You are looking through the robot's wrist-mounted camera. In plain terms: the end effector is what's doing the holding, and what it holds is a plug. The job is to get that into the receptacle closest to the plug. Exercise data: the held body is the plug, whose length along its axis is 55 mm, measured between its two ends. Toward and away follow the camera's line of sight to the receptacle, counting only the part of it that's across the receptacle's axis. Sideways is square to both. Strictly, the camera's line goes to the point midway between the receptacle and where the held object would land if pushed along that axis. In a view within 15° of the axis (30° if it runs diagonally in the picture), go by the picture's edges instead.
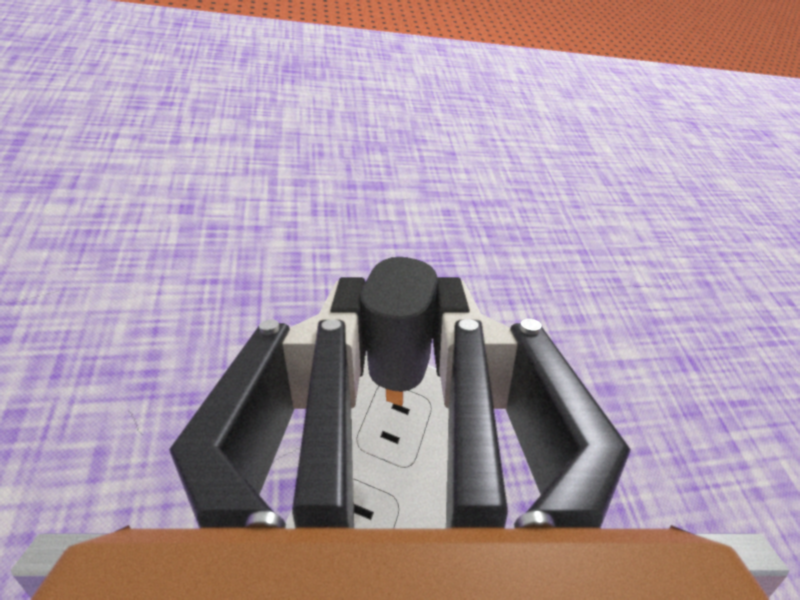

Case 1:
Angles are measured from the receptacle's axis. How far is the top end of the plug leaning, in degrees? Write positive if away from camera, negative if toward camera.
+5°
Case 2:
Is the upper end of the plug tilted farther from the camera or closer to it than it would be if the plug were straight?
farther
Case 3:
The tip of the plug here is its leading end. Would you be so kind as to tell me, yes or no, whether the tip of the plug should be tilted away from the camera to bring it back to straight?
Yes
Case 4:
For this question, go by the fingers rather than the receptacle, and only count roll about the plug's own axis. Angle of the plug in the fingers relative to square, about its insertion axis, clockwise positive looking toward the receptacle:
+17°
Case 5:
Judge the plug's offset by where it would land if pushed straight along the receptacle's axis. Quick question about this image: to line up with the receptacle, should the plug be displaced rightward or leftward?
It should be displaced rightward.
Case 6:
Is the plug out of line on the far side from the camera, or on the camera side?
On the far side from the camera, 5.4 mm.
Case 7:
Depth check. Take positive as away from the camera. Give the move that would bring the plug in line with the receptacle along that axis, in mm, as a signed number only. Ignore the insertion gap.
-5.4
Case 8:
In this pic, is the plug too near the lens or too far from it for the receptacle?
Too far
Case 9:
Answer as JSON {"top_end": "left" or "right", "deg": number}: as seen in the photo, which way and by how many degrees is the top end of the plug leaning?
{"top_end": "left", "deg": 12}
